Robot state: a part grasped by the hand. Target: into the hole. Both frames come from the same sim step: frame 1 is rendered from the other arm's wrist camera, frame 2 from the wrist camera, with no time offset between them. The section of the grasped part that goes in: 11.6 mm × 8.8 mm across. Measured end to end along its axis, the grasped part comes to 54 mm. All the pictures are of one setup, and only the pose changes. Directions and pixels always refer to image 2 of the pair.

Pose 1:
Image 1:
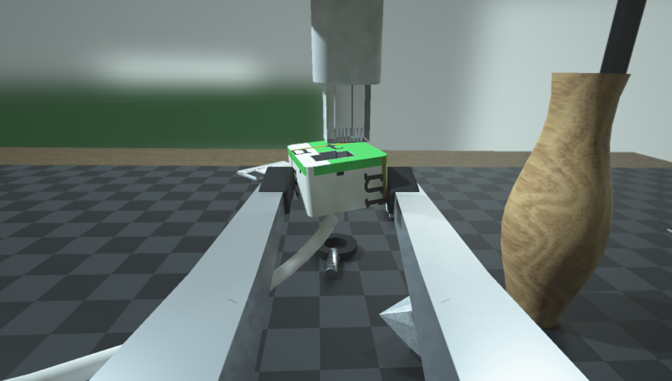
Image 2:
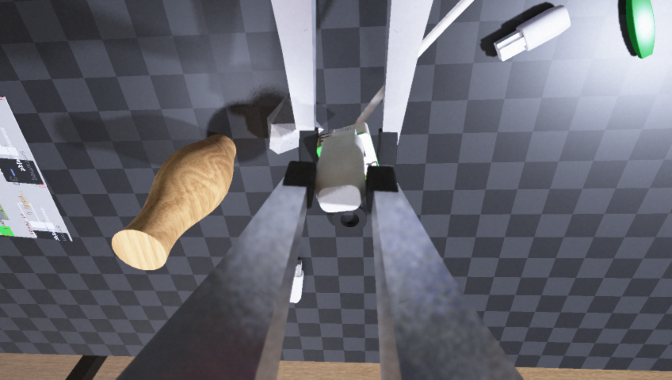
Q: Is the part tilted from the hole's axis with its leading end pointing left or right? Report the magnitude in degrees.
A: Right, 3°
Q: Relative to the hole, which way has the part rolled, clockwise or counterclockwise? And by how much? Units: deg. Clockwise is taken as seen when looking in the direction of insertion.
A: Clockwise, 9°
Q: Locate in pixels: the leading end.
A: (343,134)
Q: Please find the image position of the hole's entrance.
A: (351,153)
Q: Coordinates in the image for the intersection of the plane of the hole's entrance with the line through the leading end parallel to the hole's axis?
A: (343,128)
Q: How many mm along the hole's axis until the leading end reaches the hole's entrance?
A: 8 mm

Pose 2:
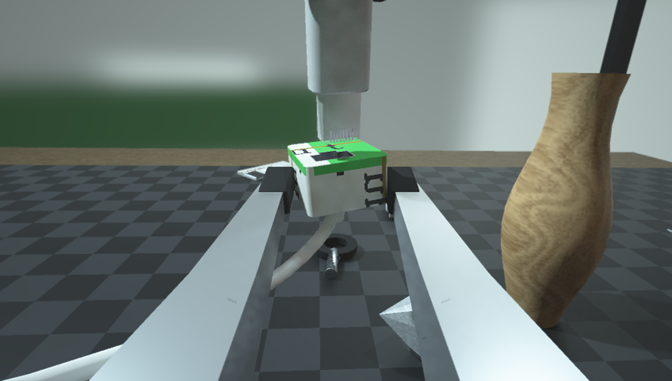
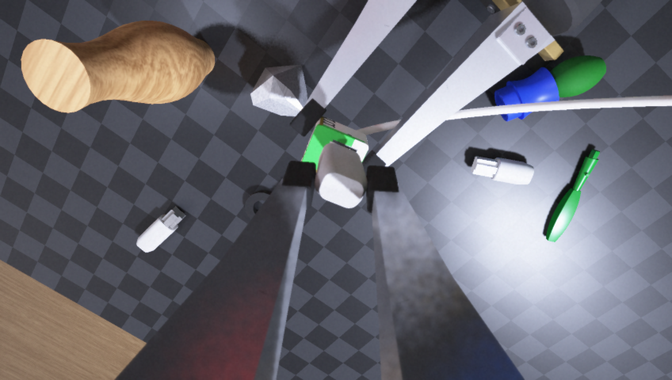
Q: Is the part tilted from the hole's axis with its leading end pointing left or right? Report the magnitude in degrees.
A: Left, 1°
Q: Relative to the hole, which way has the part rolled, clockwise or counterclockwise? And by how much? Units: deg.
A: 0°
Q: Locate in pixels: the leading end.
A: (339,152)
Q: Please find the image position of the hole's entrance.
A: (342,151)
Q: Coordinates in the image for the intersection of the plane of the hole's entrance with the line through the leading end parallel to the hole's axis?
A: (339,148)
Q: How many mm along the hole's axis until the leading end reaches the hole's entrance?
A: 5 mm
